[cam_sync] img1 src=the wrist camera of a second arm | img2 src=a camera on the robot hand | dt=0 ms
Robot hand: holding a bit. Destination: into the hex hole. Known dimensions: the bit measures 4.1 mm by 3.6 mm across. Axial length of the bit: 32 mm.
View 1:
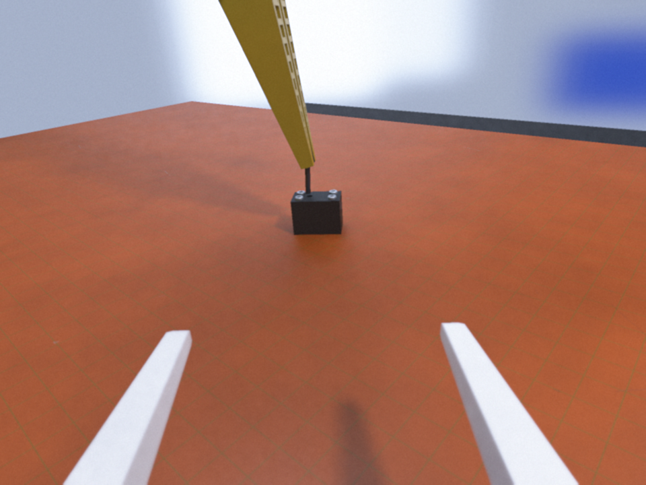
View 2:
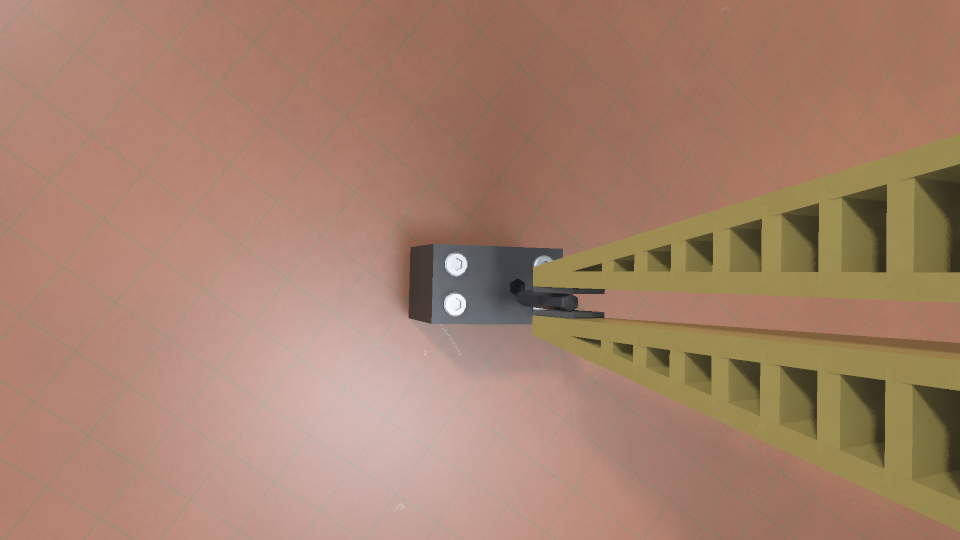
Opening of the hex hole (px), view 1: (309, 196)
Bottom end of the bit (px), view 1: (308, 193)
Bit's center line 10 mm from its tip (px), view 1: (307, 179)
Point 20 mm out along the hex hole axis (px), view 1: (307, 168)
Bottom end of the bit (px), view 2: (523, 297)
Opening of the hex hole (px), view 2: (517, 287)
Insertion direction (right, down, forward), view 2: [-0.31, 0.01, 0.95]
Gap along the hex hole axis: 1 mm
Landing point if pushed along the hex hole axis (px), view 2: (522, 297)
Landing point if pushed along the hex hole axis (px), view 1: (308, 194)

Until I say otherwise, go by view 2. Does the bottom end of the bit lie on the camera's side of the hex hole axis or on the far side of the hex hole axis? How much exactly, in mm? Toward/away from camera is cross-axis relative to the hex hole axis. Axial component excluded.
1 mm to the far side

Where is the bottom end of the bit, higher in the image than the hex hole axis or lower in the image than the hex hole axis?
Lower

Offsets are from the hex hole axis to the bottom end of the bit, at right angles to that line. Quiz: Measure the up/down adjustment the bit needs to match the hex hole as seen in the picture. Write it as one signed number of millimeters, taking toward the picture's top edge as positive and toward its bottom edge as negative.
+3 mm

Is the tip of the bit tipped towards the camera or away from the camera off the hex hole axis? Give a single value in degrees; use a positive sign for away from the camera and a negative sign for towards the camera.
+3

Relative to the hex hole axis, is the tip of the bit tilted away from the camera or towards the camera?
Away

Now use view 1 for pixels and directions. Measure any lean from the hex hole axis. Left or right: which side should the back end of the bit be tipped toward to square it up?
Left

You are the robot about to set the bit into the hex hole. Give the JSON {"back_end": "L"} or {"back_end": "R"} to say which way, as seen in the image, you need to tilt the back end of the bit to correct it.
{"back_end": "L"}
